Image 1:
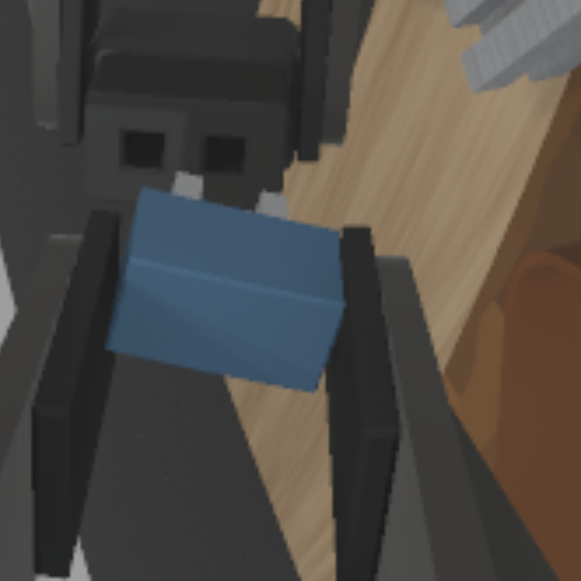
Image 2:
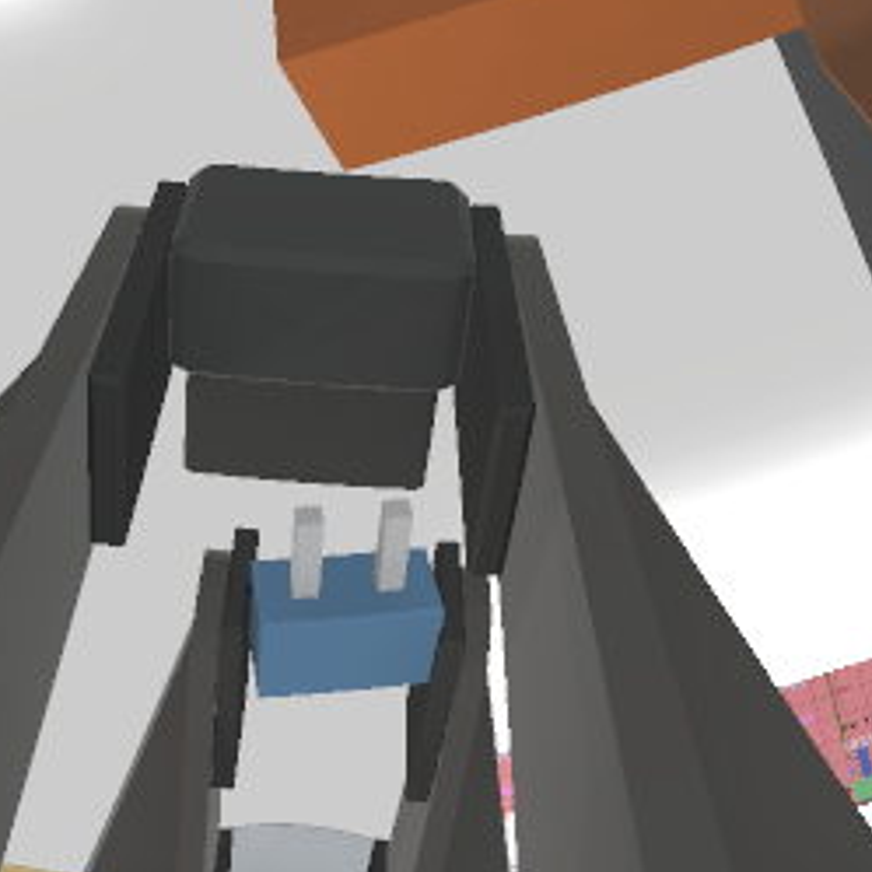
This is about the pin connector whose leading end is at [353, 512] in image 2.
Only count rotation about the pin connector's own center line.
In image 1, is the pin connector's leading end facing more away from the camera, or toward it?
away

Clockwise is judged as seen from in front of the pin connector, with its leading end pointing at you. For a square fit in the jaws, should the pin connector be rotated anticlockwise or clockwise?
clockwise

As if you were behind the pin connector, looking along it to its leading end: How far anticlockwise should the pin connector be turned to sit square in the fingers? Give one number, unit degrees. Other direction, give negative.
11

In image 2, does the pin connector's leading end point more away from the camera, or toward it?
toward

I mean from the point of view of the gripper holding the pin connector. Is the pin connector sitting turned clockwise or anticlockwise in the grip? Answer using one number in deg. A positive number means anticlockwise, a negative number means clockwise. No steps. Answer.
-11

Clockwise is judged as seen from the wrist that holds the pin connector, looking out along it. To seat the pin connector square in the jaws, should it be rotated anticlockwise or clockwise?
anticlockwise
